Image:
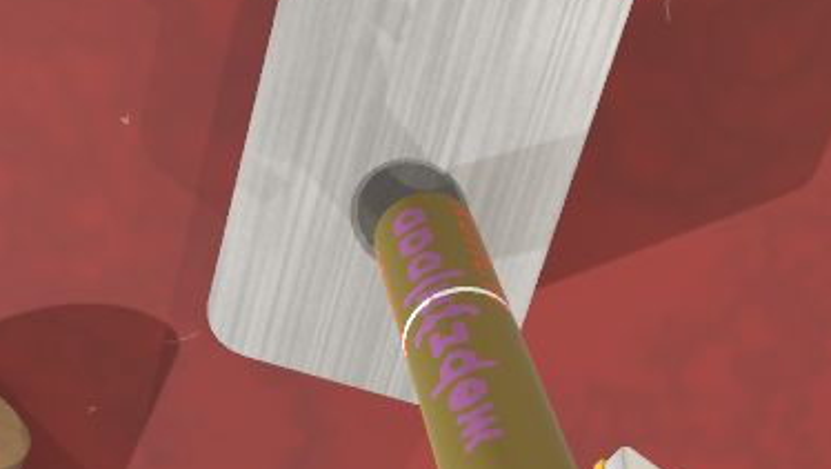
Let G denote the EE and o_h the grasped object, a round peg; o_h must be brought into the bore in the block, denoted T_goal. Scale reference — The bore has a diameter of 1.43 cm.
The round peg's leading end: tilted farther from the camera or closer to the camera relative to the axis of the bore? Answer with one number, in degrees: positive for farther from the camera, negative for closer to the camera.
-5
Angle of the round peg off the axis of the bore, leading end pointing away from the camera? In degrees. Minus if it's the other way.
-5
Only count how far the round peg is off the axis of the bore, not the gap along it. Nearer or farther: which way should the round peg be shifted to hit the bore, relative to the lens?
Nearer
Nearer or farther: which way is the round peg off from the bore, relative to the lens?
Farther
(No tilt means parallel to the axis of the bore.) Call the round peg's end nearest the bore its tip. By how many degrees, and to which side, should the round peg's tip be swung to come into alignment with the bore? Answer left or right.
15 degrees, right
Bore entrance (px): [409, 215]
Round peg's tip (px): [425, 239]
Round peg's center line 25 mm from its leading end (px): [460, 336]
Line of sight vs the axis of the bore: 20°
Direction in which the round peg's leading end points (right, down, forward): [-0.23, -0.57, 0.79]
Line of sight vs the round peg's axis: 30°
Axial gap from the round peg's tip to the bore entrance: 3.1 mm
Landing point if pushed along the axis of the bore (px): [427, 230]
